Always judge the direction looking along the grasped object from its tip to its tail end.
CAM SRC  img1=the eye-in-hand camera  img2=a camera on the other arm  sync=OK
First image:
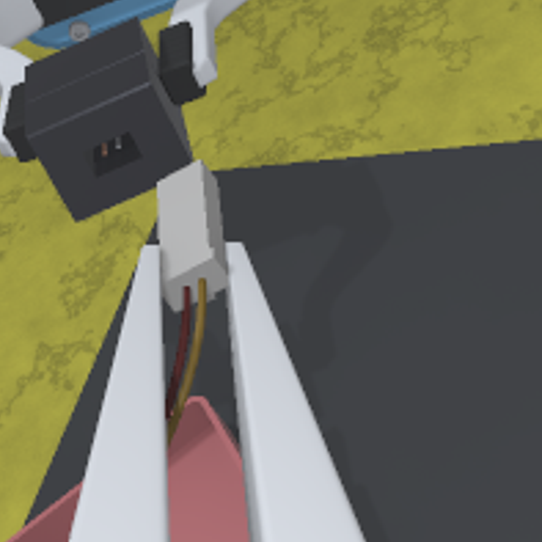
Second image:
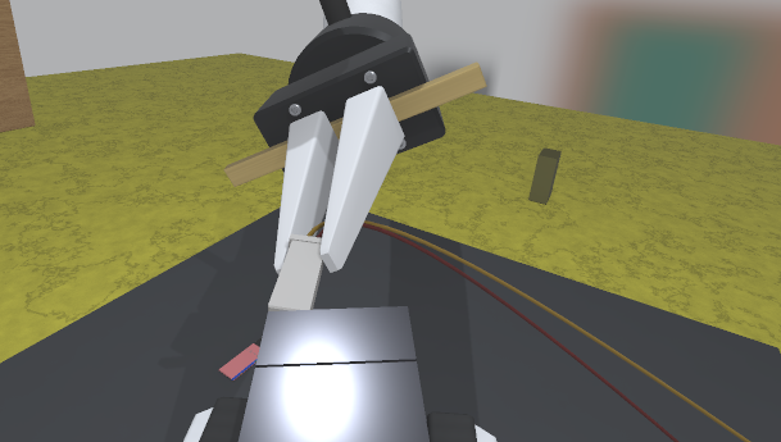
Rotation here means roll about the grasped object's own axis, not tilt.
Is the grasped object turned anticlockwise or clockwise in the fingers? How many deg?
clockwise, 31 deg

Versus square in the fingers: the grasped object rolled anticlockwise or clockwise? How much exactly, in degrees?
clockwise, 31 deg
